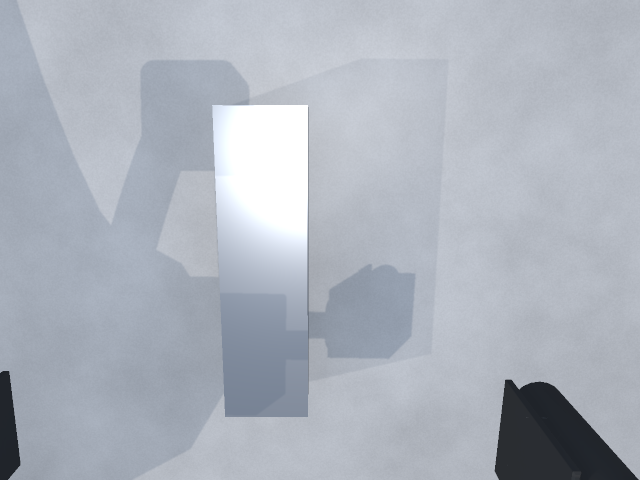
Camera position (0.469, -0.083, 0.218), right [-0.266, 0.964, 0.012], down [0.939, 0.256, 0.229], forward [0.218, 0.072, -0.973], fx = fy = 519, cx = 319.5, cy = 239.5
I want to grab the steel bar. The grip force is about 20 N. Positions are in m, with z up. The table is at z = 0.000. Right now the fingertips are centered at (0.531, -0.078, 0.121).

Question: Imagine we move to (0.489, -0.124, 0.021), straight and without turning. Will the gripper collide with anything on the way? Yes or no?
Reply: No

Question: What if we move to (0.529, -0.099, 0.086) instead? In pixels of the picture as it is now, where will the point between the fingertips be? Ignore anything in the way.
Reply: (200, 323)

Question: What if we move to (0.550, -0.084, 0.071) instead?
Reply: (243, 376)

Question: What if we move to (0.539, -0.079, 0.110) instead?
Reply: (251, 422)
